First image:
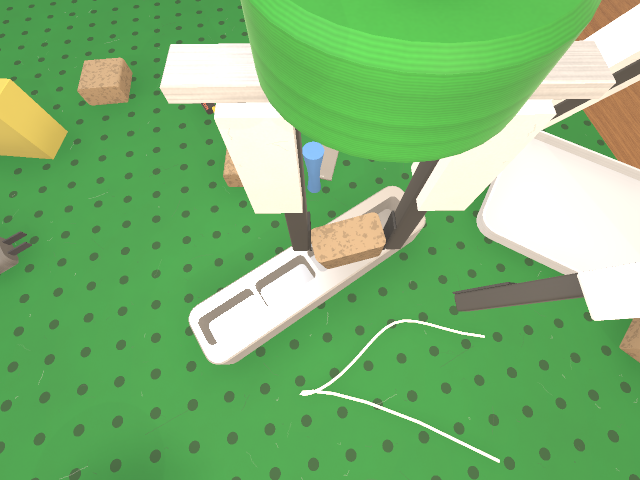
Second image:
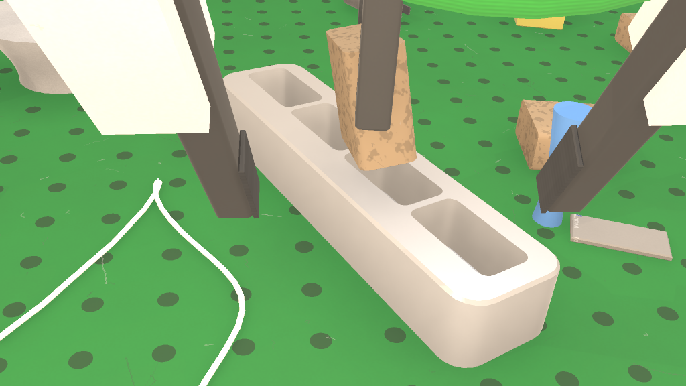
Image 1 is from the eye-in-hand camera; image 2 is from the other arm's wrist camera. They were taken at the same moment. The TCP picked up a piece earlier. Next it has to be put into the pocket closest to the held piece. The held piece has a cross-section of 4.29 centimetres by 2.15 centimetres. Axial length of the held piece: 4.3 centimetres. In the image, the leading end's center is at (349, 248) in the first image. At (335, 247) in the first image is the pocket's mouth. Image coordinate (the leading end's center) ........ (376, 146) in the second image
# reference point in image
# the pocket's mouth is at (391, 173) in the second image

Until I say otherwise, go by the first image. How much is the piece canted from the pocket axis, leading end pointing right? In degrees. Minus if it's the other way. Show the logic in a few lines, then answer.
Leading end at (349, 248)
30 mm back along its center line: (347, 241)
If it were straight, that would be at (353, 232)
The difference has a component of 4.2 px left
At about 1.57 px/mm, that's 4.2 / 1.57 = 2.7 mm
Its top leans asin(2.7 / 30) = 5° that way, so its leading end points right
Final answer: 5
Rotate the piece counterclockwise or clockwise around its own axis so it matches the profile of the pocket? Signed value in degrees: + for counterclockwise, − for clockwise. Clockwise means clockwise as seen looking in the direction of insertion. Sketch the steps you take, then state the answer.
Across its leading end, its midline runs from (321, 256) to (378, 241)
Matched to the pocket, that would run from (325, 265) to (373, 231)
So it's rolled about 21° clockwise
Final answer: 21
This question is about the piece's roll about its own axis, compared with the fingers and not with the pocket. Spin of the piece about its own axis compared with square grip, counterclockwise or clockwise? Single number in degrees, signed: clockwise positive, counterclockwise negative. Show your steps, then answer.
Across its leading end, its midline runs from (321, 256) to (378, 241)
Square in the fingers, that would run from (320, 249) to (379, 247)
So it's rolled about 13° counterclockwise
Final answer: -13
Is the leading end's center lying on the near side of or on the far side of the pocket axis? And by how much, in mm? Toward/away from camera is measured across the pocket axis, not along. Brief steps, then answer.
The first image: leading end at (349, 248), pocket at (335, 247)
The second image: leading end at (376, 146), pocket at (391, 173)
Let g be the gap along the axis, d the offset away from the first image's camera, and s the offset to the right in the first image
s ≈ 10.4 mm
In the first image it looks 0.4 mm out along the axis: 0.36 g + 0.93 d - 0.06 s = 0.4
In the second image it looks 9.8 mm out along the axis: 0.85 g - 0.07 d - 0.52 s = 9.8
Solving: g = 17.4 mm, d = -5.6 mm
Final answer: near side, 5.6 mm
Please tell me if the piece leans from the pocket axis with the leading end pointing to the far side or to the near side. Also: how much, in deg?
far side, 13°
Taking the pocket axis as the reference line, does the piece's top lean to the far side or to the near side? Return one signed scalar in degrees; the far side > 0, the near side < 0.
-13
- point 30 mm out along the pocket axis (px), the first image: (338, 232)
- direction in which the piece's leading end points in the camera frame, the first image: [0.13, 0.18, 0.97]
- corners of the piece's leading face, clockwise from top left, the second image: (340, 134), (390, 124), (419, 160), (361, 172)
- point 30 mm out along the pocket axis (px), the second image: (399, 107)
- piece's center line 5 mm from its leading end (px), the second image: (375, 134)
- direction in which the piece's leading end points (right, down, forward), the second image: [0.14, 0.90, 0.42]
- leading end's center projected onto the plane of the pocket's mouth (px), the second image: (373, 183)
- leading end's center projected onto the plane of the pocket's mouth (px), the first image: (347, 256)
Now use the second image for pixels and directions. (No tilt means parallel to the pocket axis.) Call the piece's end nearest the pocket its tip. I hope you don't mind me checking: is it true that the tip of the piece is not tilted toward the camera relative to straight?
No
